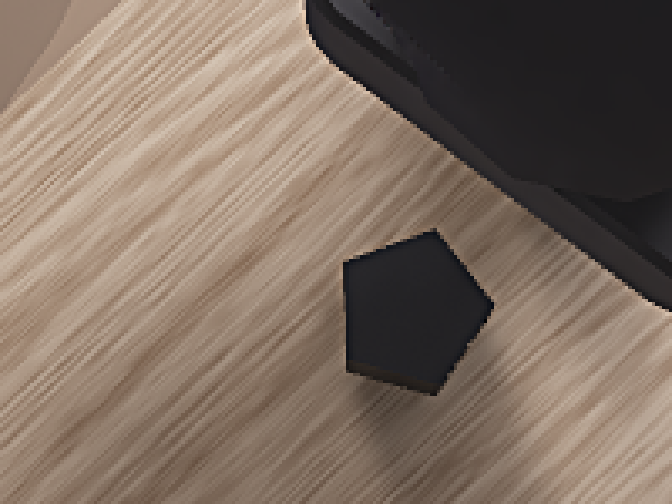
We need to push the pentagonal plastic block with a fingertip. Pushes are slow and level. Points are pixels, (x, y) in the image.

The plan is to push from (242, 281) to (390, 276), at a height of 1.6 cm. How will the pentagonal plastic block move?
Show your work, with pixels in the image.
In the image, it goes mostly right.
The center of mass is at (410, 315).
The push's line passes above the center of mass.
Pushing right, above the center of mass, turns it clockwise.
Answer: It slides, and turns clockwise by about 40° (seen from above).
